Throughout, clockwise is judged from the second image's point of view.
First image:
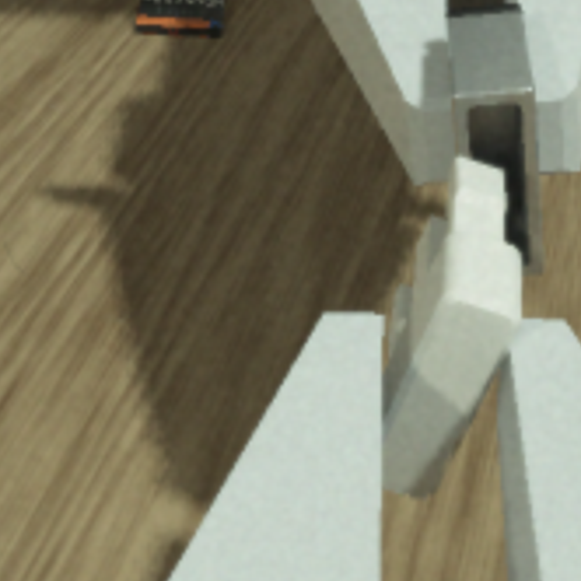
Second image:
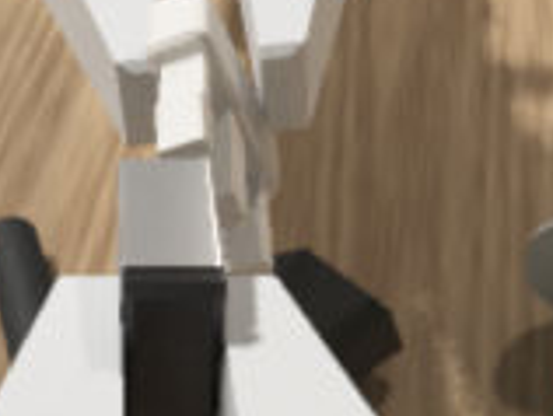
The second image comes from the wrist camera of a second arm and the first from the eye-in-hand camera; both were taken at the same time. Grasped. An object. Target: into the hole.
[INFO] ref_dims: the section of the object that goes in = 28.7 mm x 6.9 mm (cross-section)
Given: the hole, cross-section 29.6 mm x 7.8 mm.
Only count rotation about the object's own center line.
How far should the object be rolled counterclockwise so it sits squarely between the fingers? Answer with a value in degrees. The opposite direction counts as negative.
-17
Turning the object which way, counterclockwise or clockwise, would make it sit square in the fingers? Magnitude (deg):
Clockwise, 17 degrees
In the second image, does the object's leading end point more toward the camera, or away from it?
Toward
